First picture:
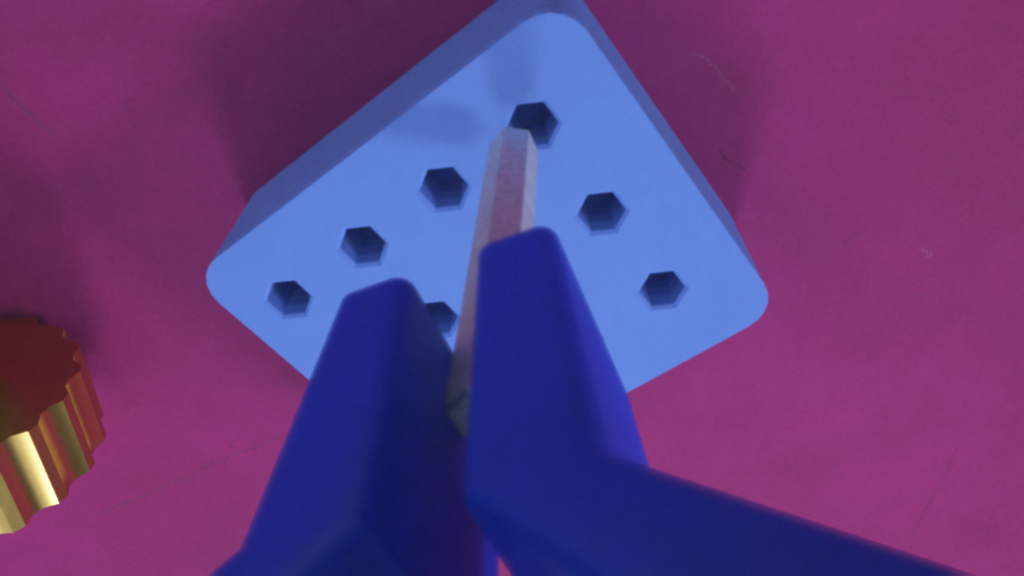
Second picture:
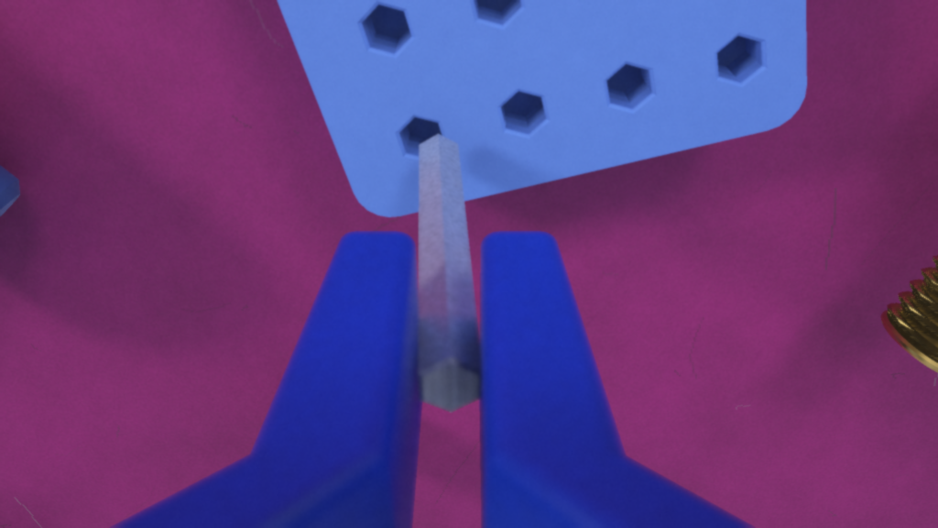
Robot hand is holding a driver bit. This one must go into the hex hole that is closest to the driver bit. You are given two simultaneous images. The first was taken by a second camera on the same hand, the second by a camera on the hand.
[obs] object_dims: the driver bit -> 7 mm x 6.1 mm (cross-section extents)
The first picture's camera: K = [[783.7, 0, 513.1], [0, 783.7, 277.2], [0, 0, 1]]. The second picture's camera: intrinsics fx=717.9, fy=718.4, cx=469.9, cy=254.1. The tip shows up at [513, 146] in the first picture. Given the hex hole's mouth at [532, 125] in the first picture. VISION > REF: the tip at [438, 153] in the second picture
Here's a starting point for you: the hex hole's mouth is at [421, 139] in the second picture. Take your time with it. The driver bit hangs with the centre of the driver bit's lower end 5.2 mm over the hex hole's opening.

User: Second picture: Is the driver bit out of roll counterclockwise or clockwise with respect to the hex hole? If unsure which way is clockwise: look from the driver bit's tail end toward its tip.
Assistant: clockwise
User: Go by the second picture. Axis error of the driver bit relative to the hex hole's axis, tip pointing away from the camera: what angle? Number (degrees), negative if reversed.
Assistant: 1
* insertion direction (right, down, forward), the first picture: [0.00, -0.54, 0.84]
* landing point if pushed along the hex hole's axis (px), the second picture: [440, 140]
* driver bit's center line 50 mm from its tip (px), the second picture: [449, 360]
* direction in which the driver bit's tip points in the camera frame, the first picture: [0.05, -0.57, 0.82]
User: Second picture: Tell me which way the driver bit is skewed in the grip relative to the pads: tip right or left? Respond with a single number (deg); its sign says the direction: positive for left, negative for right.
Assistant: 3
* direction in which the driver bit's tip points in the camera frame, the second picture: [-0.06, -0.53, 0.85]
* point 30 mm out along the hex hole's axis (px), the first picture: [537, 224]
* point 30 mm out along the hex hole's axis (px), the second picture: [408, 234]
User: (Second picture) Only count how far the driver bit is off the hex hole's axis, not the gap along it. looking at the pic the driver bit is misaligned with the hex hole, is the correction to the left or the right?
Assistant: to the left
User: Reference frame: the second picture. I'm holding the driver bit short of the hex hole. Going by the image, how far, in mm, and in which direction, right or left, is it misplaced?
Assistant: 3.0 mm, right
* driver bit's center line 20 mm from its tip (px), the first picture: [505, 217]
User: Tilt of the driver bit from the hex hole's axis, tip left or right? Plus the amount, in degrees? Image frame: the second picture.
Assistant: left, 3°
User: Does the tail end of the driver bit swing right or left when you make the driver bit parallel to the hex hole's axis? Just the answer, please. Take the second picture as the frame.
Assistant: left
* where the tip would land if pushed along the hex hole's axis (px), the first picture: [513, 132]
